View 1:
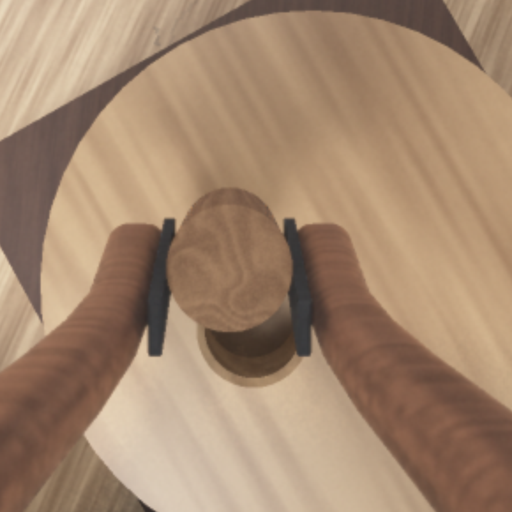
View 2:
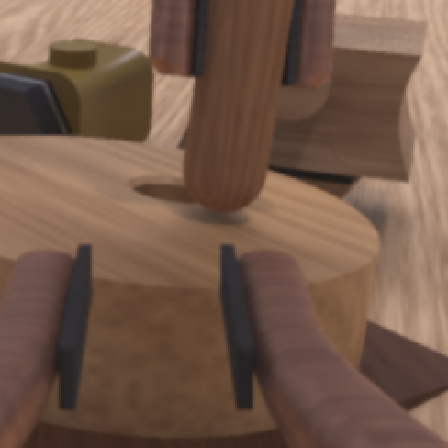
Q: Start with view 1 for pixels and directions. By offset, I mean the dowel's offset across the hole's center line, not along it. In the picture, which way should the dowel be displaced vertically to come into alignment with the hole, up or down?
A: Down
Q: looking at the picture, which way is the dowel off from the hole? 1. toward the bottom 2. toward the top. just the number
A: 2
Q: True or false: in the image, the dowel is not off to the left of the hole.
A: False
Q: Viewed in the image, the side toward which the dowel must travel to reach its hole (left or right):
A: Right
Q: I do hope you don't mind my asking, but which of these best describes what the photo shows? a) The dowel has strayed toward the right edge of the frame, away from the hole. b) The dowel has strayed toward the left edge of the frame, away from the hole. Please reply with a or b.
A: b
